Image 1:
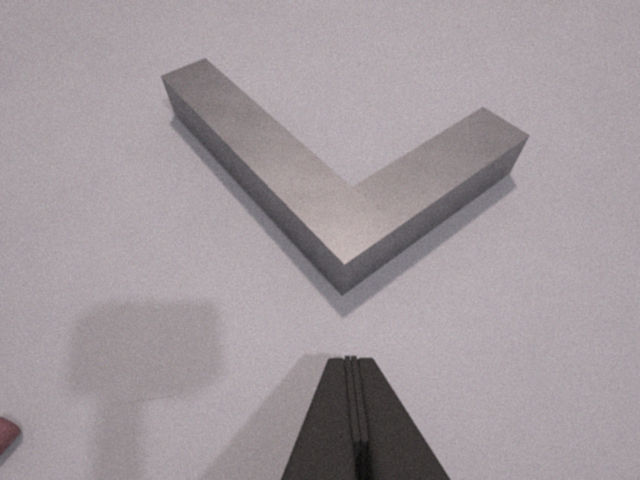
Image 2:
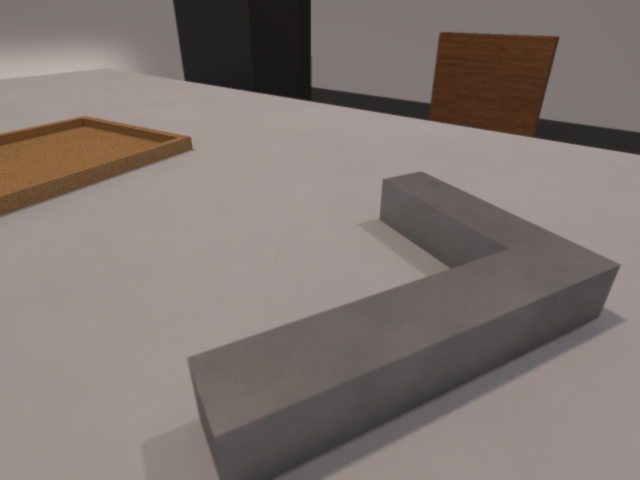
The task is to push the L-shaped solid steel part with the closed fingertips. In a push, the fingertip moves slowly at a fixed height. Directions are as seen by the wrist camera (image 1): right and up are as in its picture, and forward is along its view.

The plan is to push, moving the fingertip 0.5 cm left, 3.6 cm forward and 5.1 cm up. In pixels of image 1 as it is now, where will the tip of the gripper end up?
(331, 221)

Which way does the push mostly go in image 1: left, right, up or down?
up

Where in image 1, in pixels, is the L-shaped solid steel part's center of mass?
(324, 166)

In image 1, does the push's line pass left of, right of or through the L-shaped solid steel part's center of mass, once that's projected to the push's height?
Through it

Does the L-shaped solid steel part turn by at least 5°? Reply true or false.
false
